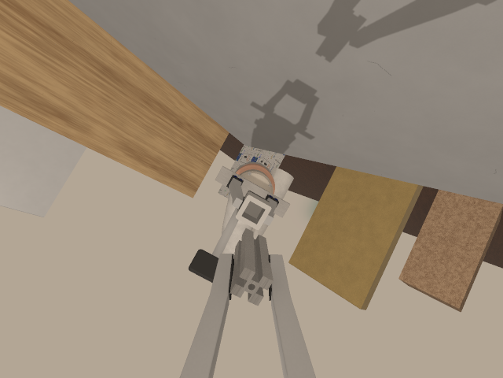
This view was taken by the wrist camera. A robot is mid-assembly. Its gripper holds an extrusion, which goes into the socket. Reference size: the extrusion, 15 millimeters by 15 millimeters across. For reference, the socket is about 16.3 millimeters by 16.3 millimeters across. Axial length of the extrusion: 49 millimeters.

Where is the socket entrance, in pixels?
(253, 212)
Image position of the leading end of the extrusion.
(250, 242)
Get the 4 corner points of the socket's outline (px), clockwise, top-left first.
(250, 200), (265, 209), (256, 224), (241, 216)
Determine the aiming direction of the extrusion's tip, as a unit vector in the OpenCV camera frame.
[-0.01, -0.21, 0.98]
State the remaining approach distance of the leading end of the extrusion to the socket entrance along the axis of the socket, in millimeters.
Can't tell exactly from nearly end-on: about 52 to 76 mm. A look from the side would settle it.
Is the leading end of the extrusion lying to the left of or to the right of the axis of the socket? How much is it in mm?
2 mm left
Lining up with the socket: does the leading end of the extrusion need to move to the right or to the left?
right
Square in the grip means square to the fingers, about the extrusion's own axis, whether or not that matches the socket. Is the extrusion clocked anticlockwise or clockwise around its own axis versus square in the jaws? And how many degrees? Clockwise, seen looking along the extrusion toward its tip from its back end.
27° clockwise
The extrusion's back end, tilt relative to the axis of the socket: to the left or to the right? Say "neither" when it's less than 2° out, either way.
neither
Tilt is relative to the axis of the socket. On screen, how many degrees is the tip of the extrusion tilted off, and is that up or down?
4°, up
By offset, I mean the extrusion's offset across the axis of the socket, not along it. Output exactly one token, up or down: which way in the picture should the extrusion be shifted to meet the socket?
up
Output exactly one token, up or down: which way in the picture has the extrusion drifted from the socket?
down
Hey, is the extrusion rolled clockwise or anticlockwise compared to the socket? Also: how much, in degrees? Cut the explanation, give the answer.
2° anticlockwise
